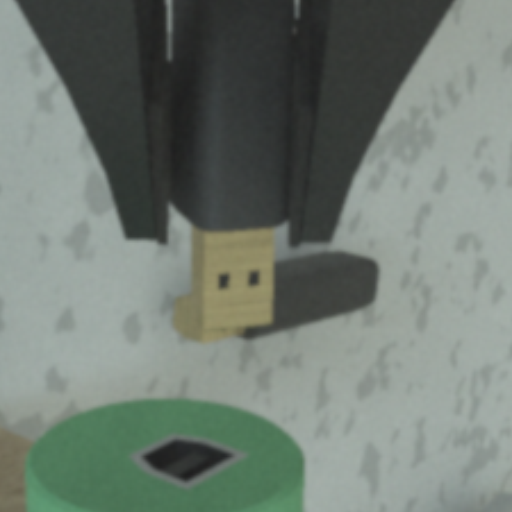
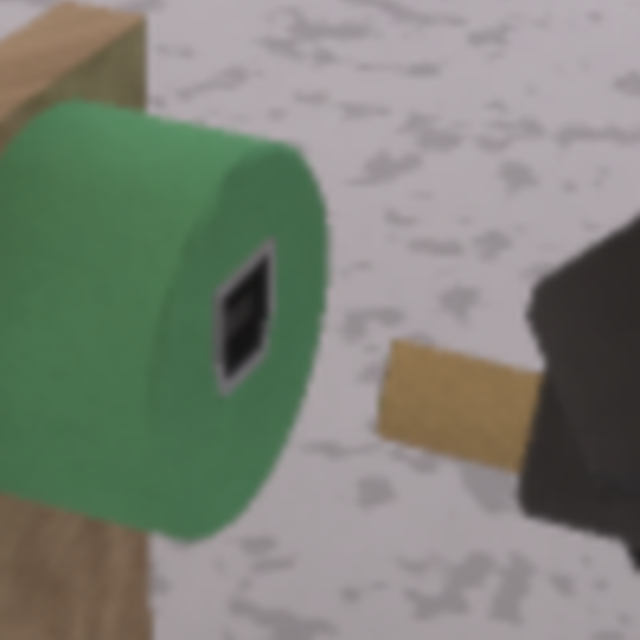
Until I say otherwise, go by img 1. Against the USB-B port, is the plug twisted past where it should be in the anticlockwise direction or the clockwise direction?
clockwise
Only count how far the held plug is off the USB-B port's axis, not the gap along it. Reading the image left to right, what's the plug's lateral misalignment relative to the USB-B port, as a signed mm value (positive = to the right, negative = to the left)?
+5 mm
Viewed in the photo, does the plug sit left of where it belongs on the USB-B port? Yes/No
No
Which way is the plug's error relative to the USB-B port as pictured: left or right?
Right
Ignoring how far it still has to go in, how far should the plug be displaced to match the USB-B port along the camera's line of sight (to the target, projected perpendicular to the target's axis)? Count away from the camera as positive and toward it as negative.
-4 mm
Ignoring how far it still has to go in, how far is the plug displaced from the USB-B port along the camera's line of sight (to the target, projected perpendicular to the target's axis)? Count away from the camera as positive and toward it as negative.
+4 mm
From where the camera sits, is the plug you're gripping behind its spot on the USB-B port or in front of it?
Behind
